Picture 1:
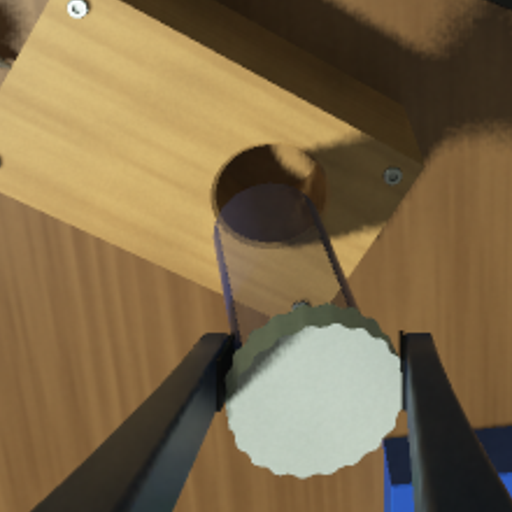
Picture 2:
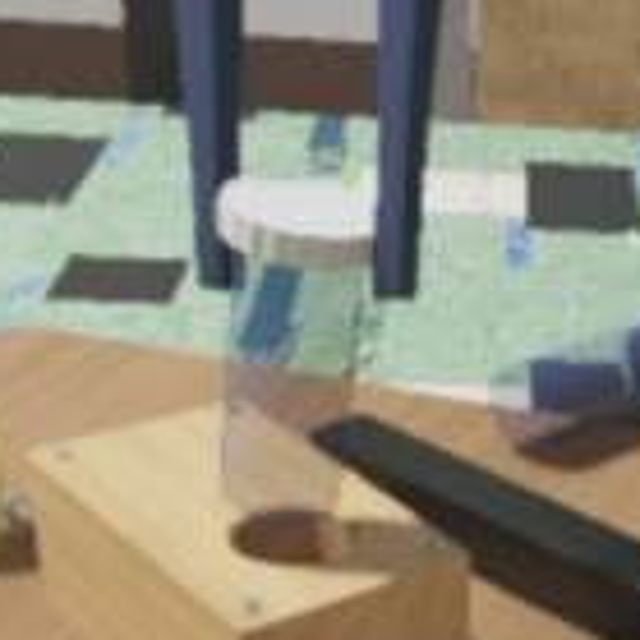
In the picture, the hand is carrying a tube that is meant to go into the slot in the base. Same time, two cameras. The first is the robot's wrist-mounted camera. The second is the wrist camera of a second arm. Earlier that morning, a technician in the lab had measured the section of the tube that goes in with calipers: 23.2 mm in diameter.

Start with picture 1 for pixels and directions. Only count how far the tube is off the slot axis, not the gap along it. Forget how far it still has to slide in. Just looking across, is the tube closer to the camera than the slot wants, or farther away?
farther away
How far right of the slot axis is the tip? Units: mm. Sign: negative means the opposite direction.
-1.1
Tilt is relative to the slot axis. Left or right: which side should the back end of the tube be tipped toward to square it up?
Left
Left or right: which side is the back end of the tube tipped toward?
Right
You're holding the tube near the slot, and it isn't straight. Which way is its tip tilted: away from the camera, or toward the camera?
away
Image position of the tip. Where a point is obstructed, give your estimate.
(267, 230)
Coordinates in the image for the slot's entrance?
(271, 196)
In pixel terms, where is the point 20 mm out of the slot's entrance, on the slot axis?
(272, 242)
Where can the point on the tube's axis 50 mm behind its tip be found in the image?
(308, 367)
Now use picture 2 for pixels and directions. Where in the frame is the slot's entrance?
(294, 533)
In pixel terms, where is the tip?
(279, 496)
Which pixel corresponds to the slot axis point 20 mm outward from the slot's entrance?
(289, 442)
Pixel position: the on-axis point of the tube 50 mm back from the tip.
(301, 255)
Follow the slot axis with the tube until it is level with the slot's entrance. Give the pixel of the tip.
(282, 538)
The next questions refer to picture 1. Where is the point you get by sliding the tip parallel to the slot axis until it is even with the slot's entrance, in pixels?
(266, 209)
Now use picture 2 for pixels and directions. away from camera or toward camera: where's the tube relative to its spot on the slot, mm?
toward camera, 2.2 mm
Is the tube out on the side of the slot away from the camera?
No
